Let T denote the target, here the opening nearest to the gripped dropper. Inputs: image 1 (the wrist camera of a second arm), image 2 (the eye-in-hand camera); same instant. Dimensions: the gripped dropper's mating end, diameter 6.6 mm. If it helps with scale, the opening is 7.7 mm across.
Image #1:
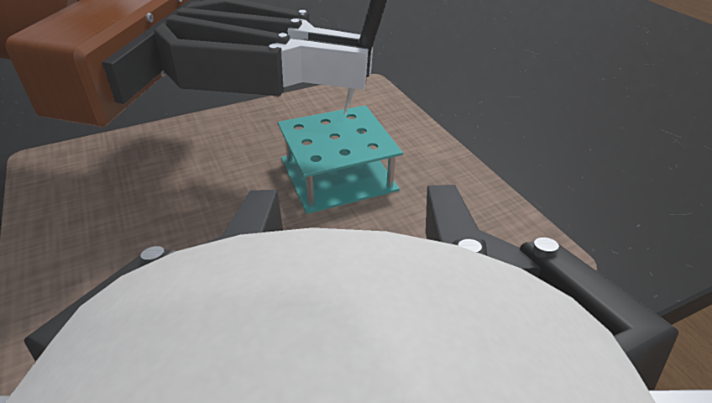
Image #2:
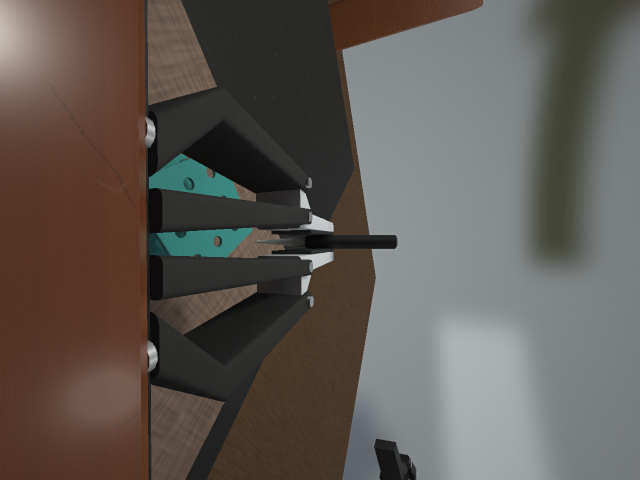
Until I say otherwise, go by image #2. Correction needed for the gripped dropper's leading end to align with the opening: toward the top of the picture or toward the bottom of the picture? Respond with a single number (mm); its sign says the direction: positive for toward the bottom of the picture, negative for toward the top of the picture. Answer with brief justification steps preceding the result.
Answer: Tip at [255, 241], opening at [217, 241]
Gap along the axis ≈ 30.2 mm
Pushed straight in, it lands at [217, 242]
Its miss has a component of 1.0 px toward the bottom of the picture
Scale that way ≈ 1.48 px/mm
Offset = 1.0 / 1.48 = 0.7 mm
=> -0.7

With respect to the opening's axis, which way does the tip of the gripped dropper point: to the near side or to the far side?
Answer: Near side
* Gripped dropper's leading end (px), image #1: [344, 113]
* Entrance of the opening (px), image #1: [344, 152]
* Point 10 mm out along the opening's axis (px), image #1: [344, 139]
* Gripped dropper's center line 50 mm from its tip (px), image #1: [366, 41]
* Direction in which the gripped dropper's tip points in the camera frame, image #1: [-0.26, 0.68, 0.69]
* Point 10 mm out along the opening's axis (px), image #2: [229, 241]
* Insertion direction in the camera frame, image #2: [-0.93, 0.02, 0.36]
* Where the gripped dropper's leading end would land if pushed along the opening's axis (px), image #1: [344, 152]
